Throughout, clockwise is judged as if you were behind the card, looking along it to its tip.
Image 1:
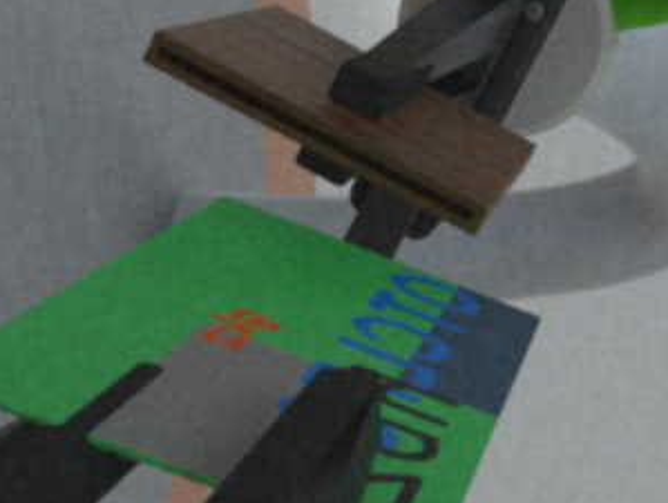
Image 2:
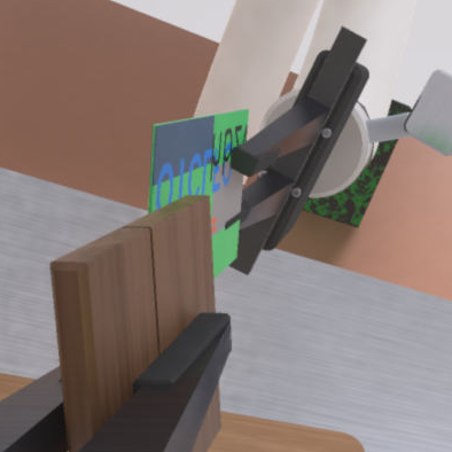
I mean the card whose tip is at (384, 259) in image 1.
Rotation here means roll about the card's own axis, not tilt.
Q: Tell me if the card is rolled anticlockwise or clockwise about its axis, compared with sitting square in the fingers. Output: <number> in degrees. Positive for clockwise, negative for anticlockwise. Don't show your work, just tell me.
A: 20

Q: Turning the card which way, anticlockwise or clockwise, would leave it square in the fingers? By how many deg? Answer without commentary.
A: 20° anticlockwise
